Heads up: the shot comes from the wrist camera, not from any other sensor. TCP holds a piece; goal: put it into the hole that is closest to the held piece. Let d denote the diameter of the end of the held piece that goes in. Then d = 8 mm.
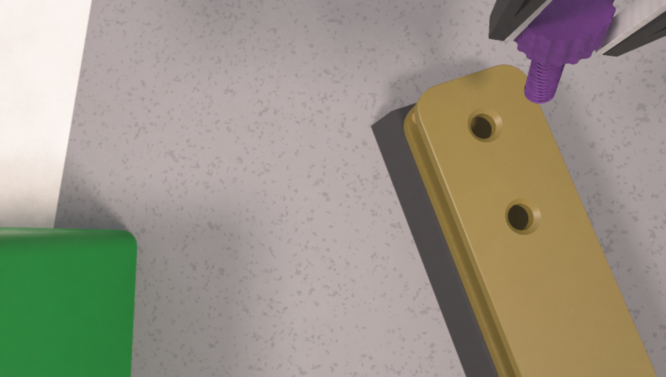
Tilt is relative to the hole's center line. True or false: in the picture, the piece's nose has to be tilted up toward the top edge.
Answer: True

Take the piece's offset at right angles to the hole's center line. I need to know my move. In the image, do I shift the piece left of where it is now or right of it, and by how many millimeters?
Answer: Left of it, 2 mm

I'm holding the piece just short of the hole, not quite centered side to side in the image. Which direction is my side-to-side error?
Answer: Rightward.

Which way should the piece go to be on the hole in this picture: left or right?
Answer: left

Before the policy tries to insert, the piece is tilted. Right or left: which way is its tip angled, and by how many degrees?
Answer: Right, 17 degrees

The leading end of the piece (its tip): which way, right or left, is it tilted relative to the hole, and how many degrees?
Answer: Right, 17°
